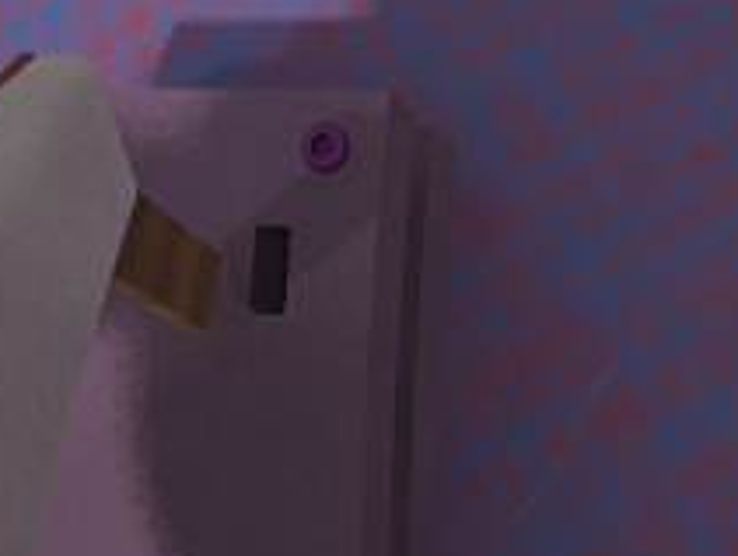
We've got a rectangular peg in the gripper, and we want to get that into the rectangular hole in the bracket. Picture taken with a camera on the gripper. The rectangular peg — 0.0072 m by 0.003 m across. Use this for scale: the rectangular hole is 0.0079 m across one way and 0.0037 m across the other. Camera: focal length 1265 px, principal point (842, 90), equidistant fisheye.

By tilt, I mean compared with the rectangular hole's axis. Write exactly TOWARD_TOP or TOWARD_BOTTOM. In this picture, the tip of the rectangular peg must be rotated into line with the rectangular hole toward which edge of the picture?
TOWARD_TOP

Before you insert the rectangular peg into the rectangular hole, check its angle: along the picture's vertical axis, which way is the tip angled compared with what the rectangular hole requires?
Down

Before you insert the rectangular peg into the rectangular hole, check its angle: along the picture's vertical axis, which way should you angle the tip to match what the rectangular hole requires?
Up

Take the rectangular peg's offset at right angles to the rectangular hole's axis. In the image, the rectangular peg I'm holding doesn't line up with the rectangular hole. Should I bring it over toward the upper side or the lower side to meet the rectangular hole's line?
upper

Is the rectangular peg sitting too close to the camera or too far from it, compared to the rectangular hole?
Too far

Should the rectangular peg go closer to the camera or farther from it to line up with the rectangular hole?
Closer
